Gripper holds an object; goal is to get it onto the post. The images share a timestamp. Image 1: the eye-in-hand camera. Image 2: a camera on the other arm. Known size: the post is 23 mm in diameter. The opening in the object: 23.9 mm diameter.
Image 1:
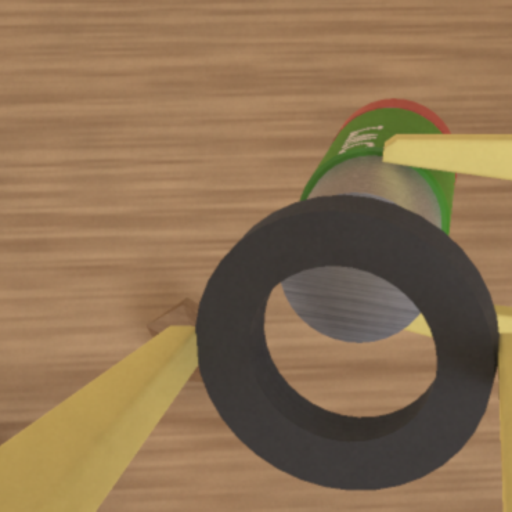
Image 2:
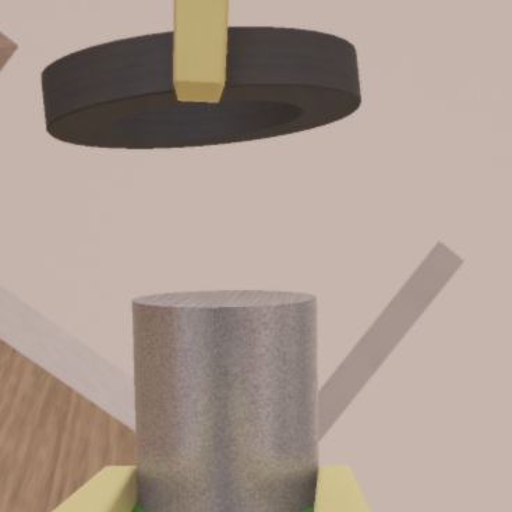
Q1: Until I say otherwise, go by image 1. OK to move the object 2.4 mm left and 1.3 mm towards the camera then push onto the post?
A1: No. Swing the object's rear end 5 degrees right and 7 degrees towards the camera, pivoting on its leading end. Then make that move, and guide it straight on.

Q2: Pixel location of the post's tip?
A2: (356, 268)

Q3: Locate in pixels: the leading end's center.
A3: (353, 333)

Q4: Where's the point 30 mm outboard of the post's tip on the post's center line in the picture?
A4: (330, 342)

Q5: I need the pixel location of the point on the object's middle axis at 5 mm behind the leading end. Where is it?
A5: (344, 351)

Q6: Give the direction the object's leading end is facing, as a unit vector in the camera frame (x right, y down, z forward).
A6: [0.16, -0.29, 0.94]

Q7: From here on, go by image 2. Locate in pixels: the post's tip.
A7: (225, 298)

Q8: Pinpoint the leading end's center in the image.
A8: (206, 121)

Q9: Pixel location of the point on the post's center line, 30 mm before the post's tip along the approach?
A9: (220, 53)

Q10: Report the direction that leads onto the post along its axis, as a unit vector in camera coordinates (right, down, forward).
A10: [0.01, 0.99, 0.12]

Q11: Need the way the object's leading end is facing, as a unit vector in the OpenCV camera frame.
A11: [0.10, 0.99, 0.01]

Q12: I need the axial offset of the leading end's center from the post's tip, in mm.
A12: 21.7

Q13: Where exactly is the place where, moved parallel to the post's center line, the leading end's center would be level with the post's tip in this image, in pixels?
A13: (209, 299)

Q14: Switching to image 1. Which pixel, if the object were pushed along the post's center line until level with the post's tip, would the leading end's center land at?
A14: (369, 281)
